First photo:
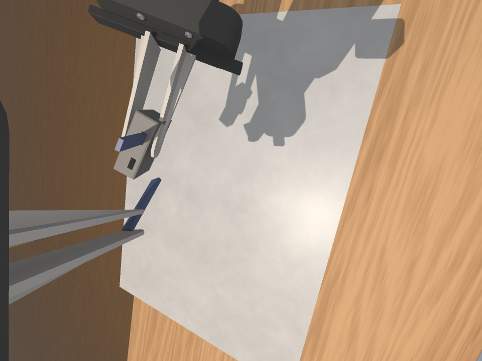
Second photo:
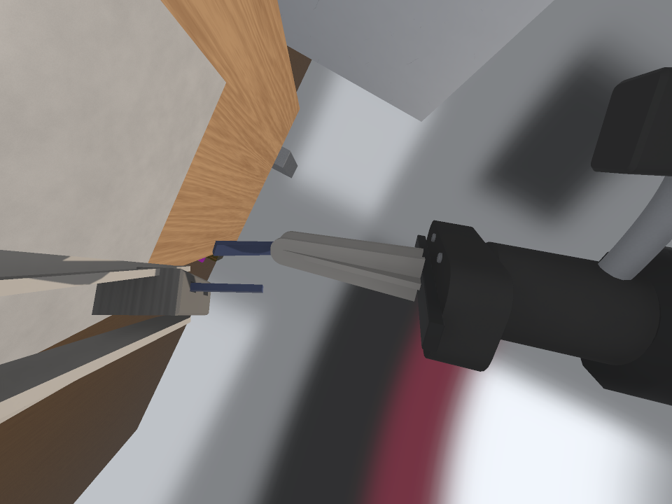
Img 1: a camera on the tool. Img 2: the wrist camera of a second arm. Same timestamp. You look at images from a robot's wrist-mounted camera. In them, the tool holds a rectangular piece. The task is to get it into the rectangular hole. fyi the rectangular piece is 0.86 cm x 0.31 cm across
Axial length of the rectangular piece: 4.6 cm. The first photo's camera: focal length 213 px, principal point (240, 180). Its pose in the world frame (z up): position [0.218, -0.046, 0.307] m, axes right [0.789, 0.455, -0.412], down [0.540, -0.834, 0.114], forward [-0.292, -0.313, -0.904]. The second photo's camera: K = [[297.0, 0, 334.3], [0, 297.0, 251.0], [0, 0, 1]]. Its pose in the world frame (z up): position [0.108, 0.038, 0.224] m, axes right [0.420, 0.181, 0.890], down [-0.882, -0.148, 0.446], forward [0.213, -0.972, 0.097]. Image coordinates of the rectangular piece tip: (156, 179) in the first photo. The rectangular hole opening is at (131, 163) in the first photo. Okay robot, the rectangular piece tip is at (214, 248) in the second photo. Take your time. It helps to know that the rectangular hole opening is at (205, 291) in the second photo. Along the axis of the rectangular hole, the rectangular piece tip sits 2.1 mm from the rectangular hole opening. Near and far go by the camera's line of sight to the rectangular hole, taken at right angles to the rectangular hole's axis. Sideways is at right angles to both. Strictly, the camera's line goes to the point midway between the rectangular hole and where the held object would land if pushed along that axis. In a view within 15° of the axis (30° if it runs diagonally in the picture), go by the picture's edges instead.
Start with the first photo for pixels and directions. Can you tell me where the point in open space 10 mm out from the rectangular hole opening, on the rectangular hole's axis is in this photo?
(124, 167)
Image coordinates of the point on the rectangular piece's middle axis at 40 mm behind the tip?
(131, 223)
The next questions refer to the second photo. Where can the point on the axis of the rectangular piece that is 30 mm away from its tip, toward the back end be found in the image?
(266, 248)
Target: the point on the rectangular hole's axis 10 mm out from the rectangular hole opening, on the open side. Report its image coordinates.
(226, 291)
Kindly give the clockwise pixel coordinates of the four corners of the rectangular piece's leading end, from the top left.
(215, 240), (217, 244), (213, 255), (212, 251)
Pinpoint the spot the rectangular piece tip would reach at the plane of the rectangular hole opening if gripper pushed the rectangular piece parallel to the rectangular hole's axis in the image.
(210, 248)
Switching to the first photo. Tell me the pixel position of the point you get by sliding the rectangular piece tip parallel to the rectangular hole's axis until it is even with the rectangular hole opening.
(157, 179)
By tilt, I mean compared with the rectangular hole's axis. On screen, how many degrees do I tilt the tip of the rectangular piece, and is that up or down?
20.5°, down
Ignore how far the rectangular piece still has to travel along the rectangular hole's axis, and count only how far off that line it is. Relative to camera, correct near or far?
Far
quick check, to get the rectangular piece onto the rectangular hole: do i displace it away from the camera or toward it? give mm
away from the camera, 11 mm
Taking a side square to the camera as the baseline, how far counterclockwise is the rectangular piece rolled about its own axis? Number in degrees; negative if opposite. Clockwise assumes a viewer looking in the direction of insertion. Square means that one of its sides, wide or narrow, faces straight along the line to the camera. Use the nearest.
-25.8
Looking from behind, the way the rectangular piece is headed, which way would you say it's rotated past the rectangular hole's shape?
Clockwise.
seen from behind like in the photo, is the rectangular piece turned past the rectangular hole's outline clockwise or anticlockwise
clockwise
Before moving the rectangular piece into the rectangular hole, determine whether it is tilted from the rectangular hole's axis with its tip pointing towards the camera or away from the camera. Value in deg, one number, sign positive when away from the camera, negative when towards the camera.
-20.3
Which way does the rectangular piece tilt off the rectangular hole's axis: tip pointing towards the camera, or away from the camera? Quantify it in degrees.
towards, 20.3°
